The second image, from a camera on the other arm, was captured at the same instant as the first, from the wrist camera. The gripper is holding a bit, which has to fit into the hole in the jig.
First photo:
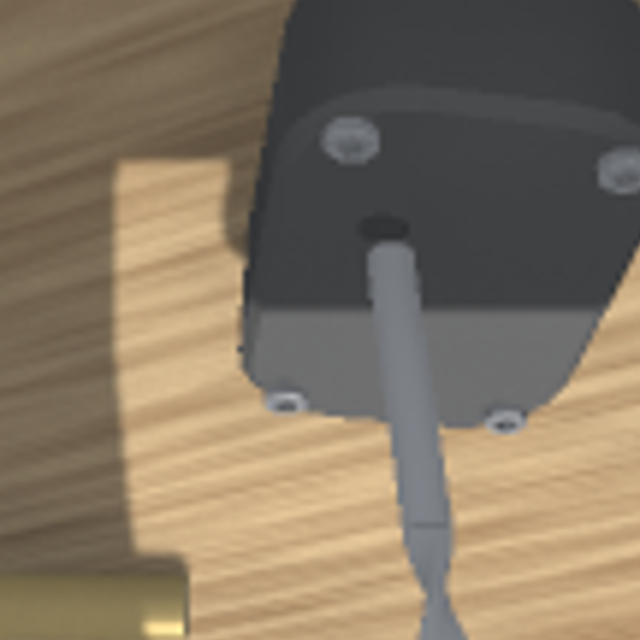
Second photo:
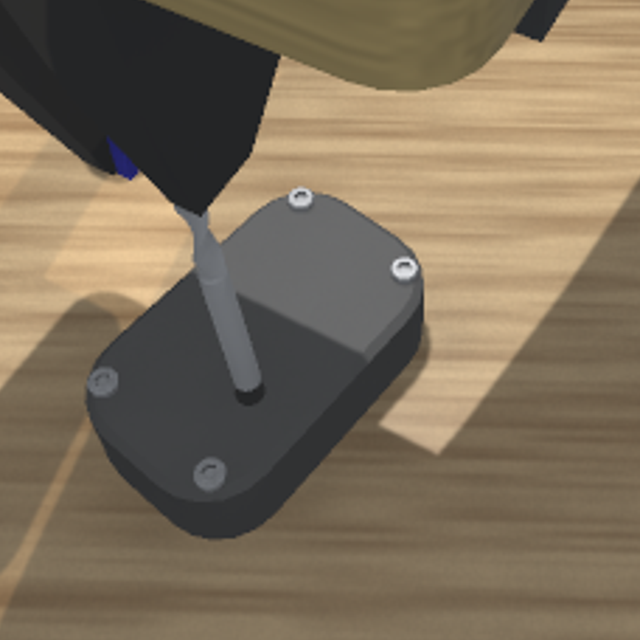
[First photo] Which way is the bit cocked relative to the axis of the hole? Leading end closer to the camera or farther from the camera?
Closer
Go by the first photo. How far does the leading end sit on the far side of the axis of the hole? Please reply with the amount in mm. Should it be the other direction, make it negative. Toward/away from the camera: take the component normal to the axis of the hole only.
1
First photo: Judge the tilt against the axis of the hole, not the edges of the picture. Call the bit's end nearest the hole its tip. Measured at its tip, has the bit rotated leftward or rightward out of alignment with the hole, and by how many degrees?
Leftward, 7°
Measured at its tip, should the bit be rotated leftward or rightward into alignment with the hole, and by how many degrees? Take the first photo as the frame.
Rightward, 7°
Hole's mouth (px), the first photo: (383, 229)
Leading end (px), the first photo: (389, 251)
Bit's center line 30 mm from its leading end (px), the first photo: (434, 578)
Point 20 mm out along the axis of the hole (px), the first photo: (380, 432)
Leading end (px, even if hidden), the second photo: (248, 380)
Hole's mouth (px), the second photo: (250, 391)
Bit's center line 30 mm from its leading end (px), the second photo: (205, 251)
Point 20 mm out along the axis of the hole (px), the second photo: (234, 323)
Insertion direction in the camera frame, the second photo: [-0.01, 0.65, 0.76]
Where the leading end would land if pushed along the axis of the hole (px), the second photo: (249, 386)
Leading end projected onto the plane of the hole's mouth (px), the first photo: (389, 233)
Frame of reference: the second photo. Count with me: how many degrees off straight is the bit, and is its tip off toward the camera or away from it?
7 degrees, toward the camera.
